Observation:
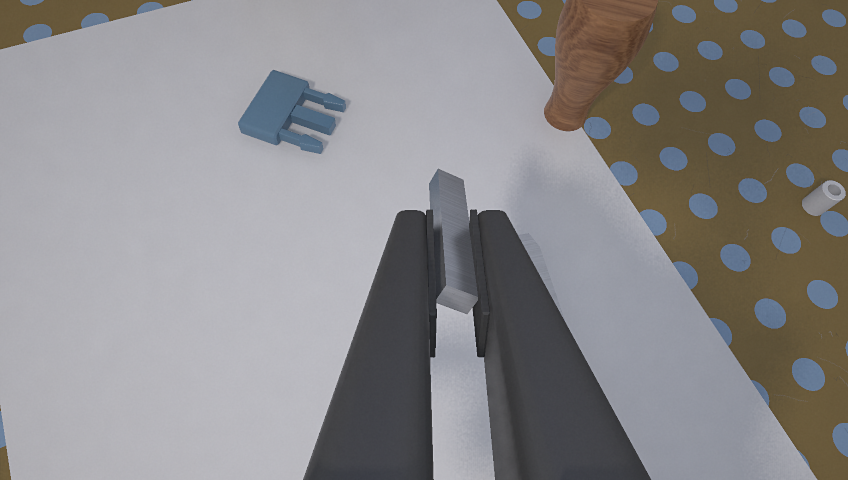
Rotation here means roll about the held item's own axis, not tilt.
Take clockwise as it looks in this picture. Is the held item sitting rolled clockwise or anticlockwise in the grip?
clockwise
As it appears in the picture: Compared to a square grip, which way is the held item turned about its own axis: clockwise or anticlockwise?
clockwise
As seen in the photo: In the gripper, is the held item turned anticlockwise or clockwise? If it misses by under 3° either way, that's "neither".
clockwise
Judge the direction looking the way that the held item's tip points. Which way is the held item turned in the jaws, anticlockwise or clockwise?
clockwise
